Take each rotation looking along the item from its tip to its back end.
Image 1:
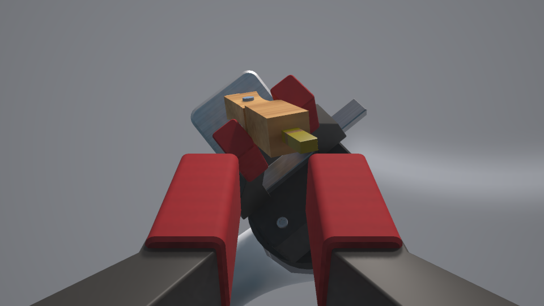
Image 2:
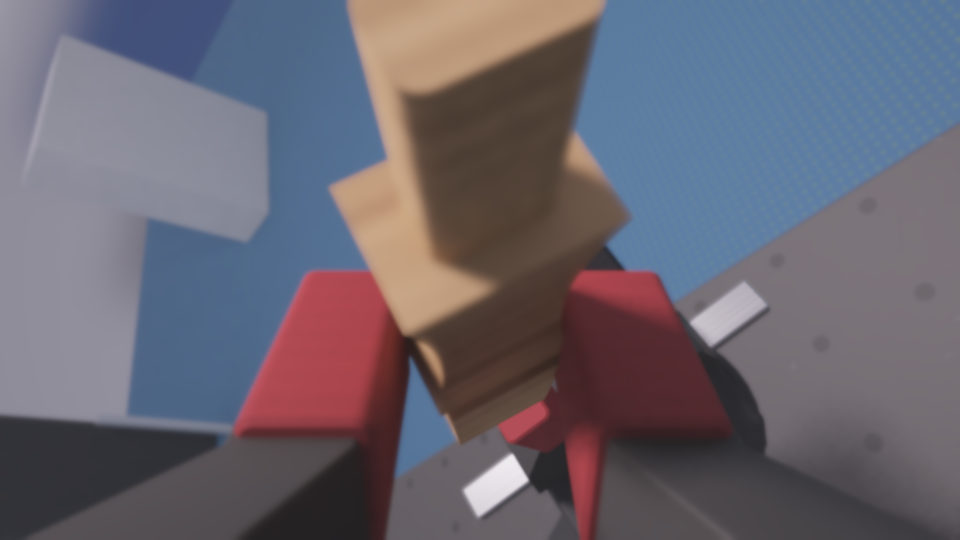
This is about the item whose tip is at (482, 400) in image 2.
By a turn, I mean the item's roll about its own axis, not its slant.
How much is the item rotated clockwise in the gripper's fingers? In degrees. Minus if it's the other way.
28
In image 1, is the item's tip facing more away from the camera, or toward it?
toward
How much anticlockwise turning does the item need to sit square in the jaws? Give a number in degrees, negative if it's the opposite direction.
28
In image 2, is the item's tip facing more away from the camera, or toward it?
away
